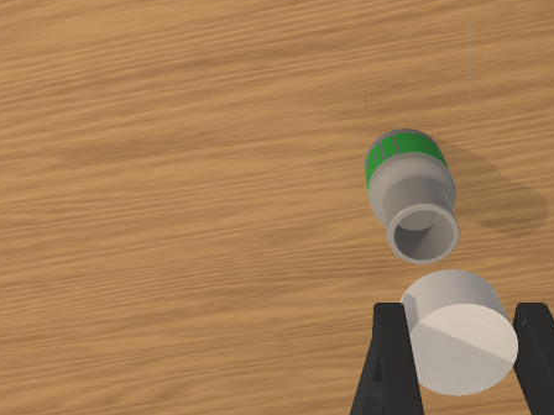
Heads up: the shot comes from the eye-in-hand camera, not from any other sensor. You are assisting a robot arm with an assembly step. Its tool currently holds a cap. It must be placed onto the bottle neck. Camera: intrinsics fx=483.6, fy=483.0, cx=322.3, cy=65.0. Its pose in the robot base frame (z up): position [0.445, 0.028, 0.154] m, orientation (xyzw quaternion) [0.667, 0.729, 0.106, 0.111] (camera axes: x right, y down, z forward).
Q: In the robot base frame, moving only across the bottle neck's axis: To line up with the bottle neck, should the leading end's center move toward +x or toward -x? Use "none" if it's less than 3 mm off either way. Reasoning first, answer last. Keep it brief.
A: Move to the right ≈ -0.7 mm, along [-0.37, 0.93, 0.00]
Move away from the viewer ≈ -5.4 mm, along [0.93, 0.37, 0.00]
x: -0.7 × -0.37 + -5.4 × 0.93 = -4.8 mm
So: -x
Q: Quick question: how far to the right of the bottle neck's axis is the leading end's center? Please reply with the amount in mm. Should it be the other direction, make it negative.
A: 0.7
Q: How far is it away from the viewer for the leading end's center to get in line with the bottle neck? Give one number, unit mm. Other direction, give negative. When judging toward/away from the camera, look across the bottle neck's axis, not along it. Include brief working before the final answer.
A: Leading end at (448, 312), bottle neck at (423, 235)
Gap along the axis ≈ 23.1 mm
Pushed straight on, it lands at (430, 250)
Its miss has a component of 15.6 px away from the viewer
Scale that way ≈ 2.9 px/mm
Offset = 15.6 / 2.9 = 5.4 mm
So: -5.4
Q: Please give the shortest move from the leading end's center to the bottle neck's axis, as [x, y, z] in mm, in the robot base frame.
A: [-4.7, -2.6, 0.0]
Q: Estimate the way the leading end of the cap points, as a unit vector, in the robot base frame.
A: [0.05, -0.02, -1.00]
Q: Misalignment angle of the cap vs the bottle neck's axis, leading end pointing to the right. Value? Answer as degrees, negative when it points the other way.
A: -2
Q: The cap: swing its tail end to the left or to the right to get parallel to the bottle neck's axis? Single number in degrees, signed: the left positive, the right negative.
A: 2
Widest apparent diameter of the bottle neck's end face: 70 px
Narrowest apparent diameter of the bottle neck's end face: 58 px
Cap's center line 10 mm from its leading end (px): (459, 345)
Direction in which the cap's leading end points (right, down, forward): [0.00, -0.26, 0.97]
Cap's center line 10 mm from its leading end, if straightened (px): (458, 347)
